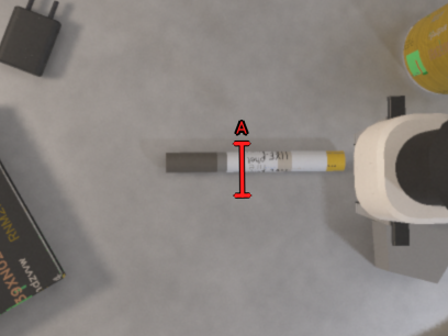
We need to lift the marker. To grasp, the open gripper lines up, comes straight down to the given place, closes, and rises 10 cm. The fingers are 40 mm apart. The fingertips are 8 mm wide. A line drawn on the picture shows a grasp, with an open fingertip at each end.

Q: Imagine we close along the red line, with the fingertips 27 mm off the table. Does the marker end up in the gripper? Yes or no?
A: No
